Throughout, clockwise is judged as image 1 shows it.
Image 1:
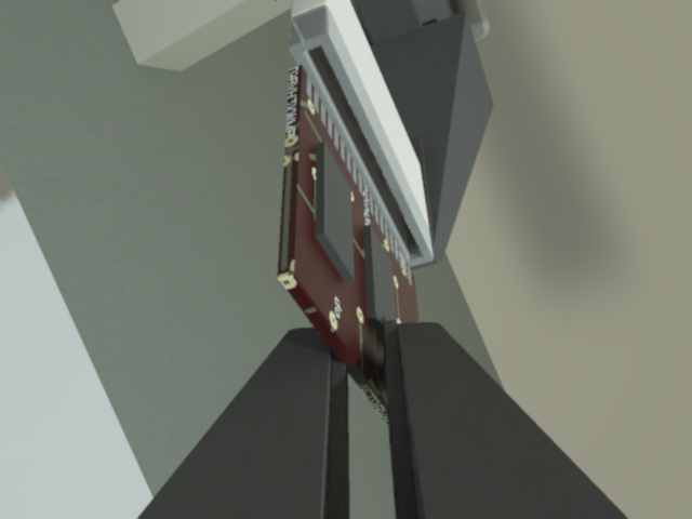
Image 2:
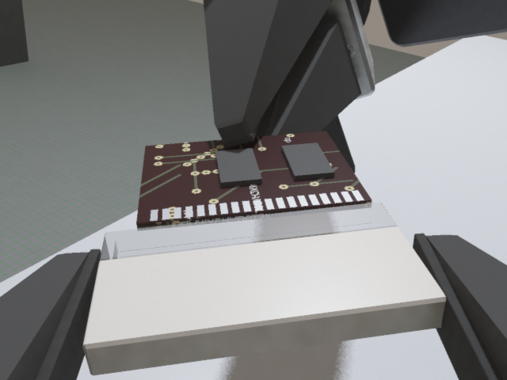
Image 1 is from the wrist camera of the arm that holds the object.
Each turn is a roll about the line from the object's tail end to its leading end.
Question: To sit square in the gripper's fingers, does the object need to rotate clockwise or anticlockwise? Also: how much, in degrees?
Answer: 20° clockwise
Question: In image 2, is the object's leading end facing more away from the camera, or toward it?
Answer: Toward
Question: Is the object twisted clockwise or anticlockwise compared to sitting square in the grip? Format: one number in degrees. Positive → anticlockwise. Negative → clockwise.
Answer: 20
